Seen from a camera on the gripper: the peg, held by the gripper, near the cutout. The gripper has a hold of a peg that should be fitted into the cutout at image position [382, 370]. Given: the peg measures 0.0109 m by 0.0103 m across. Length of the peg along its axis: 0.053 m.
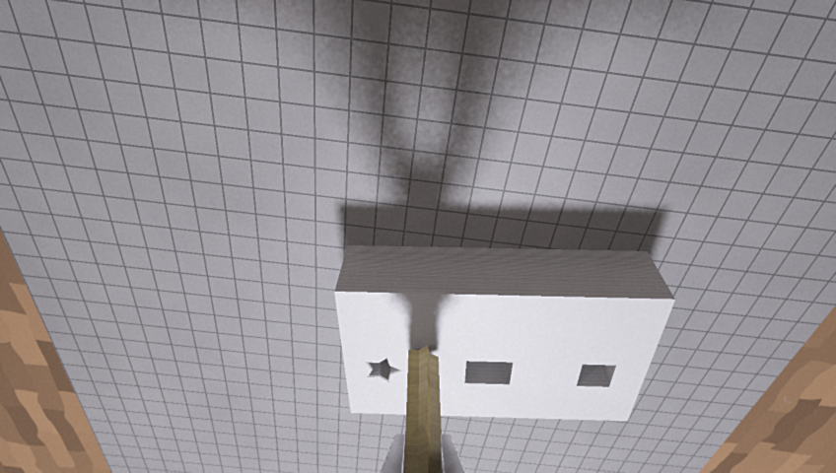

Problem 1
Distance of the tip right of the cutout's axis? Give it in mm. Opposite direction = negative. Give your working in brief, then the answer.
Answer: Tip at (421, 356), cutout at (382, 370)
Gap along the axis ≈ 1.9 mm
Pushed straight in, it lands at (422, 352)
Its miss has a component of 38.3 px right
Scale that way ≈ 2.86 px/mm
Offset = 38.3 / 2.86 = 13.4 mm
Final answer: 13.4
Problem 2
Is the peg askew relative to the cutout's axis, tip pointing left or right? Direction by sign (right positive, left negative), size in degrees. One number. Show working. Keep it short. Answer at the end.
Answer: Tip at (421, 356)
30 mm back along its center line: (421, 435)
If it were straight, that would be at (418, 436)
The difference has a component of 3.3 px right
At about 3.46 px/mm, that's 3.3 / 3.46 = 1.0 mm
Its rear end leans asin(1.0 / 30) = 2° that way, so its tip points left
Final answer: -2
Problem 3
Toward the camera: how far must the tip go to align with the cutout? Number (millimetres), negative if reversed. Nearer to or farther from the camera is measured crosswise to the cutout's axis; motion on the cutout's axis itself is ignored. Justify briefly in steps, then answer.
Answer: Tip at (421, 356), cutout at (382, 370)
Gap along the axis ≈ 1.9 mm
Pushed straight in, it lands at (422, 352)
Its miss has a component of 21.1 px toward the camera
Scale that way ≈ 1.93 px/mm
Offset = 21.1 / 1.93 = 10.9 mm
Final answer: -10.9
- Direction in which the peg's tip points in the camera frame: [0.00, -0.55, 0.84]
